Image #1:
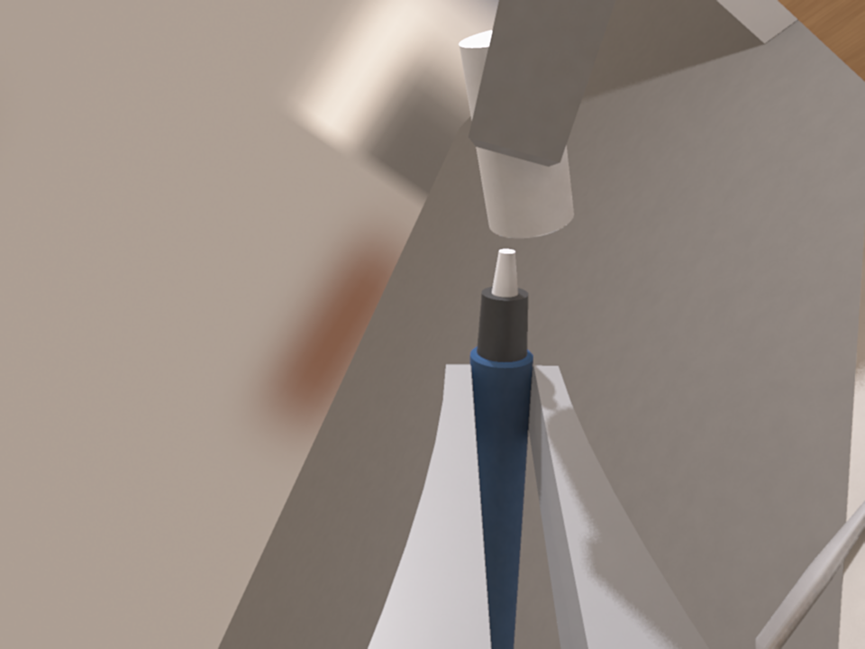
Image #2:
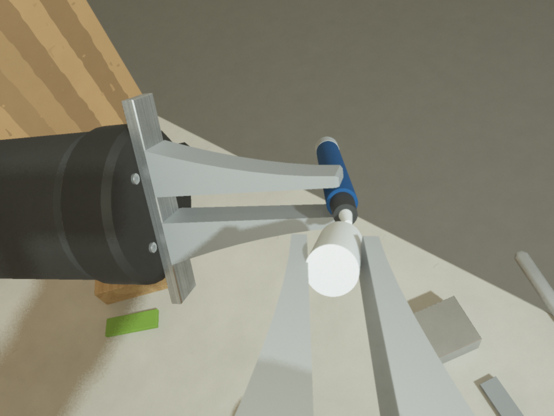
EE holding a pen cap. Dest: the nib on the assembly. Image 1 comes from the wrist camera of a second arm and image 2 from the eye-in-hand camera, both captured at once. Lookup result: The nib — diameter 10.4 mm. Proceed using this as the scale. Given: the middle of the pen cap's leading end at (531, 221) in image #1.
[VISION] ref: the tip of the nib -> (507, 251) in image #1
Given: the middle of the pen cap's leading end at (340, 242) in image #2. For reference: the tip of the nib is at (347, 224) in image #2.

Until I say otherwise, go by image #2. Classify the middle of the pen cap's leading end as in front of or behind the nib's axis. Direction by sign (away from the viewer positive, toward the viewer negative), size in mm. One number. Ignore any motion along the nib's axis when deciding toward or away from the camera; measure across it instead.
3.3
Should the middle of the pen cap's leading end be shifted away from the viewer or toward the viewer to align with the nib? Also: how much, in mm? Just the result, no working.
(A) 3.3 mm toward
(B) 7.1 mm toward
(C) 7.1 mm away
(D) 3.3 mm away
A
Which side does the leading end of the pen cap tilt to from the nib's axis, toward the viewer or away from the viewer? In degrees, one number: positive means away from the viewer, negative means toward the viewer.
13
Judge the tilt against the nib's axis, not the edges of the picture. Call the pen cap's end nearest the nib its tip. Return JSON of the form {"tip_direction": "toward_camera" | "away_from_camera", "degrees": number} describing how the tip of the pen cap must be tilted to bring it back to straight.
{"tip_direction": "toward_camera", "degrees": 13}
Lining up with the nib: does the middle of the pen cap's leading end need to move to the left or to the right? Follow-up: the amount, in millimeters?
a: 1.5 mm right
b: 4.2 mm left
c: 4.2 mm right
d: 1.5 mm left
c
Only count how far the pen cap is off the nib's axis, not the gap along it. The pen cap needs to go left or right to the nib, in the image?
Right
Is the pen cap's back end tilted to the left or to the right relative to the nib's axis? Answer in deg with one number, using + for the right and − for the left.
-7
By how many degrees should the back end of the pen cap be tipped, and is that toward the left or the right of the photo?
7°, toward the right.
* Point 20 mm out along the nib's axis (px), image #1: (512, 147)
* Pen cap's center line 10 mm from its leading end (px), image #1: (524, 170)
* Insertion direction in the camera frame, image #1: [-0.02, 0.94, 0.35]
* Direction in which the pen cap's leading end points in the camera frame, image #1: [0.19, 0.86, 0.48]
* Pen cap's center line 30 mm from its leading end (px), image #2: (332, 267)
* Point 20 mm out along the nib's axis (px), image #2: (354, 247)
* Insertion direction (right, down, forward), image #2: [0.03, -0.36, 0.93]
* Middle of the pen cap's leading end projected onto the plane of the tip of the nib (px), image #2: (338, 234)
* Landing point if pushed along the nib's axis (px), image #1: (529, 256)
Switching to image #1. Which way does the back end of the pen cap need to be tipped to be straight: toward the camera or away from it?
The back end needs to be tipped away from the camera.
